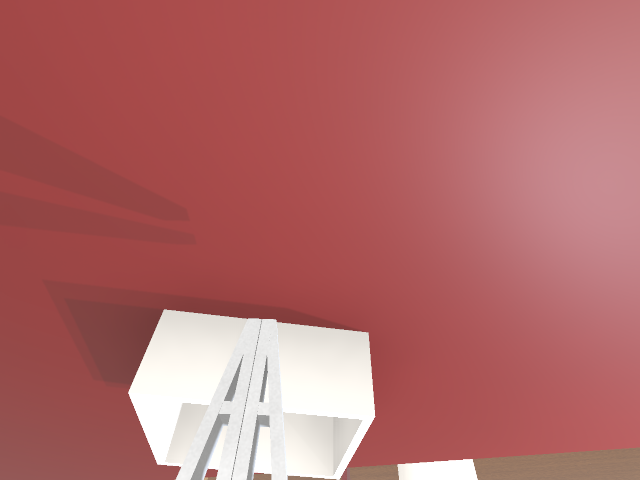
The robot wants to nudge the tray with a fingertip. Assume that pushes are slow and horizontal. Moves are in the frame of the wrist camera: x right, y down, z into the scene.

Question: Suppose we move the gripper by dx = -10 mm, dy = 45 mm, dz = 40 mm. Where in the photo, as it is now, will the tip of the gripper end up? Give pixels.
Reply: (254, 406)

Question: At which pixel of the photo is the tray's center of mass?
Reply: (260, 391)

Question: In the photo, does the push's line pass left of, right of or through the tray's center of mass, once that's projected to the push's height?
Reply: Through it

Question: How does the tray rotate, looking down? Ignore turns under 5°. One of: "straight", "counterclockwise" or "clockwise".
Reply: straight
